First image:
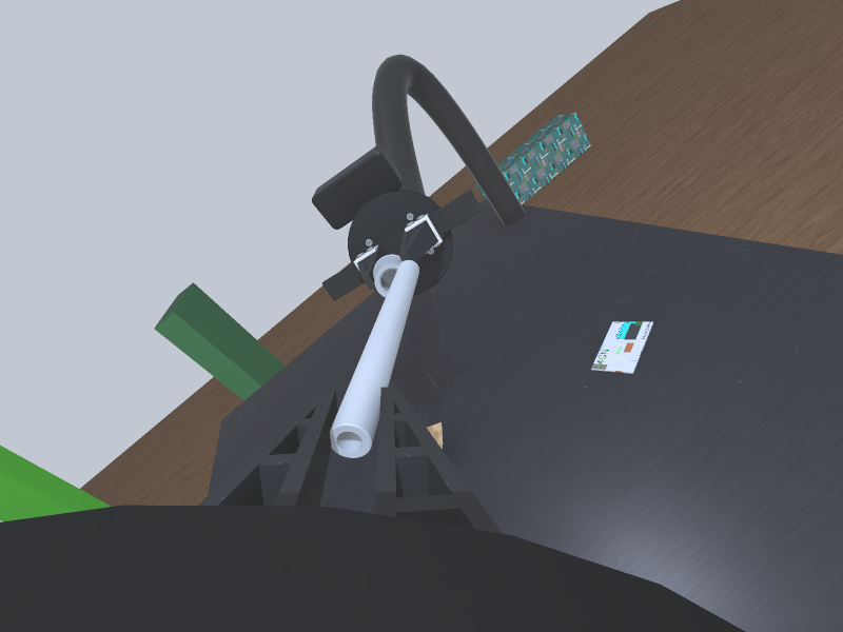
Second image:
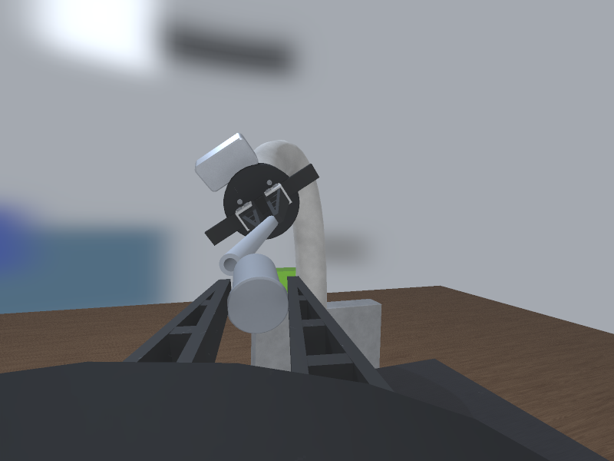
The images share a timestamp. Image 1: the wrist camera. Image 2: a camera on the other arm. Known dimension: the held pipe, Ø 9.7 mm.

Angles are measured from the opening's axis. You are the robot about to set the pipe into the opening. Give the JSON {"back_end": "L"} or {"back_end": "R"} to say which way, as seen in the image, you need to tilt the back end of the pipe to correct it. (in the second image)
{"back_end": "L"}

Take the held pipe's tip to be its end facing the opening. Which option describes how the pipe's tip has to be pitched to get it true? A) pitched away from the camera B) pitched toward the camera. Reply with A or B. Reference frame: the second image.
A

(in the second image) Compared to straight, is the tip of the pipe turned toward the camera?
Yes

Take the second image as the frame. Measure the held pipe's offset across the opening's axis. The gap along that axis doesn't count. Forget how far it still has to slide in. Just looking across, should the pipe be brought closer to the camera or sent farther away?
farther away

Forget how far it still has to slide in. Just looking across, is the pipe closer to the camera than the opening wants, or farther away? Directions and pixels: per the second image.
closer

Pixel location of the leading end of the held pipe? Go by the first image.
(408,270)

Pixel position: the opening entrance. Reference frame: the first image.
(392,281)

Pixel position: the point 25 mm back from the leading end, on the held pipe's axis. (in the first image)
(401,291)

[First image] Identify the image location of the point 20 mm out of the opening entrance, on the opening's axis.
(393,289)

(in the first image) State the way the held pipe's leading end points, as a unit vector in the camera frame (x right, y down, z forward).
[0.09, -0.43, 0.90]

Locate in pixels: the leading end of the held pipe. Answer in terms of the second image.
(230,264)

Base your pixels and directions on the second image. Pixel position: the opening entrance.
(255,273)

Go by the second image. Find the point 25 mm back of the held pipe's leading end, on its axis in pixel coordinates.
(245,249)

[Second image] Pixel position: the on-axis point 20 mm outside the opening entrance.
(253,256)

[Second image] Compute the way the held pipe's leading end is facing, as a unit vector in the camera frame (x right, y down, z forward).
[-0.04, 0.19, -0.98]

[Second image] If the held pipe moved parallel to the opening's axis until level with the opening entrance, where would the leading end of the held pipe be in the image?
(229,272)

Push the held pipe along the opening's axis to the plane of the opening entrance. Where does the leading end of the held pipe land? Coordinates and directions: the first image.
(408,267)
